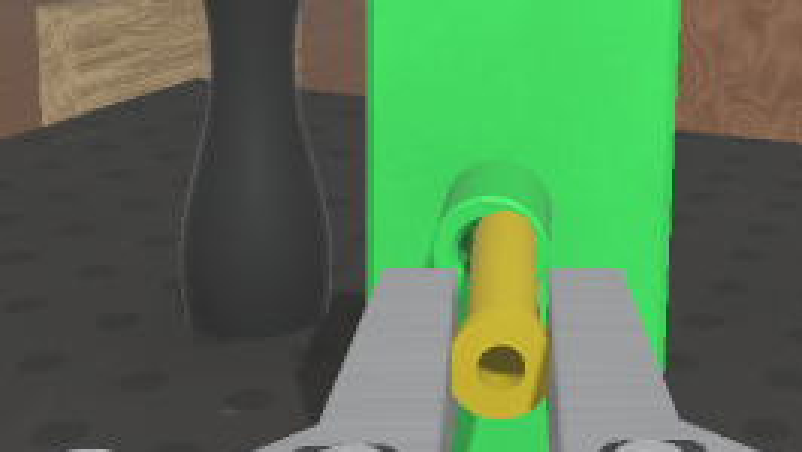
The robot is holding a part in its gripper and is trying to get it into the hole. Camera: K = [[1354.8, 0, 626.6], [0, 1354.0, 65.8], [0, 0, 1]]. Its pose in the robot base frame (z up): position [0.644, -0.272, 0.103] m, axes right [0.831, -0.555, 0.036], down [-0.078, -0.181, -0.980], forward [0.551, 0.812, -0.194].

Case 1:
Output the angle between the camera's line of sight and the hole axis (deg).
19°
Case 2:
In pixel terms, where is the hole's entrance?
[489, 253]
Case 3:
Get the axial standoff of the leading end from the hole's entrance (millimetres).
0.3 mm
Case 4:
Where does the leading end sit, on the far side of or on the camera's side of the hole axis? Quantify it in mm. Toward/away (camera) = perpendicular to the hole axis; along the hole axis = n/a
camera's side, 1.8 mm
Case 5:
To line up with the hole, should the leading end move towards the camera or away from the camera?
away
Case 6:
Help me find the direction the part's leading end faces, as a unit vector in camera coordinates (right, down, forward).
[-0.08, -0.17, 0.98]
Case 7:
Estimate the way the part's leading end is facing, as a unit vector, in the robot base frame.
[0.49, 0.87, -0.03]
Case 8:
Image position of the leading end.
[504, 240]
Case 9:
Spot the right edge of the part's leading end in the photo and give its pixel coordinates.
[534, 245]
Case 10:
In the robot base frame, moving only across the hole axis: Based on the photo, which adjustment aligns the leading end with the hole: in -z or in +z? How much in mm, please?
-z, 1.6 mm
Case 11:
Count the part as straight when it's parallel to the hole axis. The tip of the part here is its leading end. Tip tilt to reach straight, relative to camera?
2° toward the camera.
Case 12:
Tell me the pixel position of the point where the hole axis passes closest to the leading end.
[489, 255]
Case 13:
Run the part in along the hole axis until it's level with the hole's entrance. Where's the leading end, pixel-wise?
[504, 239]
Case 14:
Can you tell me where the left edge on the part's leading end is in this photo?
[473, 235]
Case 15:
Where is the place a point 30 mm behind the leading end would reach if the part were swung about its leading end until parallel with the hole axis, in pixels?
[483, 359]
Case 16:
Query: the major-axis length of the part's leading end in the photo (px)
62 px
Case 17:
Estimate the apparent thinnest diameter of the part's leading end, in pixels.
59 px
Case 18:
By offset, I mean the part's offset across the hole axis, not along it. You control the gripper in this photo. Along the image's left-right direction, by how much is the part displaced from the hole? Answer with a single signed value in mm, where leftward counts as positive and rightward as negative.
-1.3 mm
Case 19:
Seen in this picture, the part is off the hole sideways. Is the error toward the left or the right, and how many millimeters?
Toward the right, 1.3 mm
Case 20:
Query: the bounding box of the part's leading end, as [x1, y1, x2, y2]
[473, 211, 535, 270]
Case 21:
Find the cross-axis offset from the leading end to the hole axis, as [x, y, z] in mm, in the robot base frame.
[-1.3, 0.8, -1.6]
